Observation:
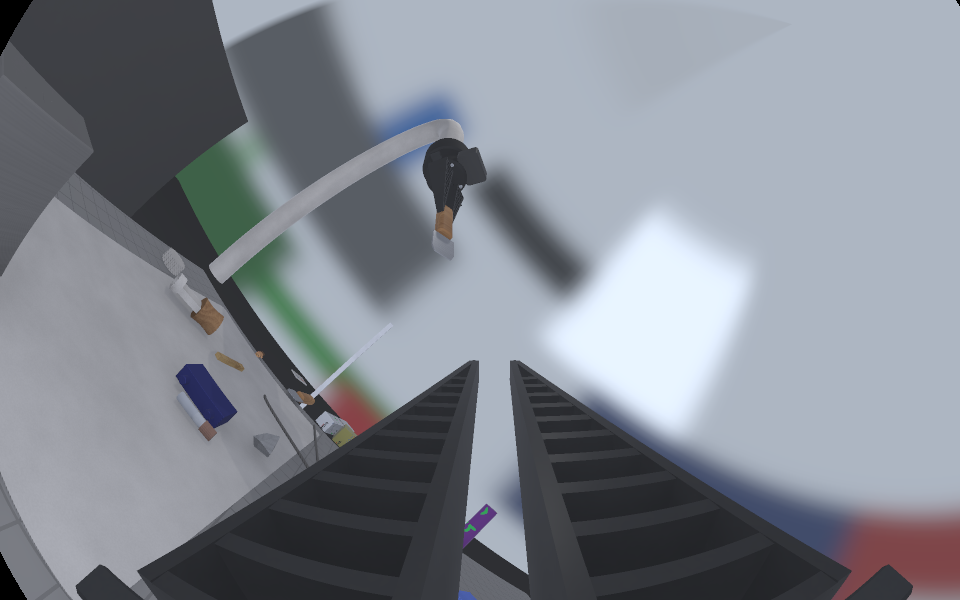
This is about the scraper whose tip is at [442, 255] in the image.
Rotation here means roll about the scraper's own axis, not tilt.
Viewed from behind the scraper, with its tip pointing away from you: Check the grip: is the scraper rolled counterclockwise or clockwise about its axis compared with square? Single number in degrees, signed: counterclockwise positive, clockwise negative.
-31
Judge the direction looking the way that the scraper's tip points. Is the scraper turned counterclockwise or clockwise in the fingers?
clockwise
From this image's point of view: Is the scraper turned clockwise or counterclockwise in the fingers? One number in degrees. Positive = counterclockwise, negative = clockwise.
+31
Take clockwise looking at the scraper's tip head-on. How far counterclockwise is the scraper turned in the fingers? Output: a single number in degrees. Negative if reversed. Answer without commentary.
+31
